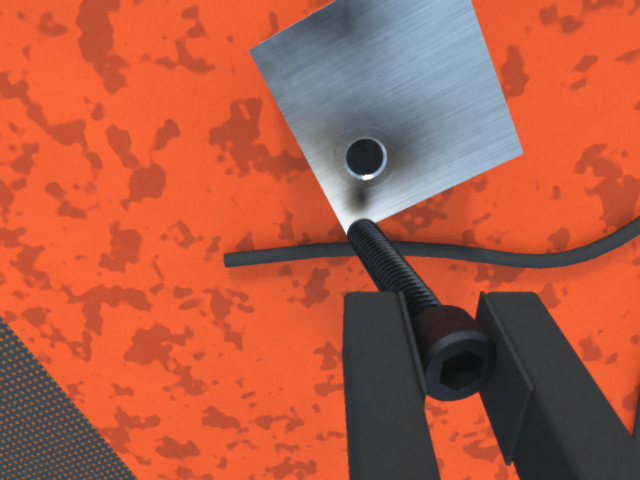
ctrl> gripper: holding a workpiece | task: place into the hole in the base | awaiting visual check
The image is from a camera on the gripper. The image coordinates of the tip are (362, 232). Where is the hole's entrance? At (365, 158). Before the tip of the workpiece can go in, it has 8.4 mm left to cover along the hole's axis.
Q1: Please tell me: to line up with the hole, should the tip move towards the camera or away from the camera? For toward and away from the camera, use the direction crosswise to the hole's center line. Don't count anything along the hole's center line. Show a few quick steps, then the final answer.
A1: Tip at (362, 232), hole at (365, 158)
Gap along the axis ≈ 8.4 mm
Pushed straight in, it lands at (359, 220)
Its miss has a component of 58.1 px away from the camera
Scale that way ≈ 3.81 px/mm
Offset = 58.1 / 3.81 = 15.2 mm
So: Towards
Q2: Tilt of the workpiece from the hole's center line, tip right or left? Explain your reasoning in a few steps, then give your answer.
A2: Tip at (362, 232)
50 mm back along its center line: (454, 360)
If it were straight, that would be at (390, 367)
The difference has a component of 63.8 px right
At about 6.93 px/mm, that's 63.8 / 6.93 = 9.2 mm
Its tail end leans asin(9.2 / 50) = 11° that way, so its tip points left
So: Left
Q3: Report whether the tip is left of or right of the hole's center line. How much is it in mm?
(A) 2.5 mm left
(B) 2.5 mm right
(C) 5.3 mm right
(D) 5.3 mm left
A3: D
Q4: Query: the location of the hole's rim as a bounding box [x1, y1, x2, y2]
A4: [346, 139, 384, 176]
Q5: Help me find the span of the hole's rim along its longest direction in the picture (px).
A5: 38 px
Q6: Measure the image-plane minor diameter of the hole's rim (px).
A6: 36 px
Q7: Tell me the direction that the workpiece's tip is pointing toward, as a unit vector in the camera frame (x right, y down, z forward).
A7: [-0.19, -0.39, 0.90]
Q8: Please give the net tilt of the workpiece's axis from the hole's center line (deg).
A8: 11°
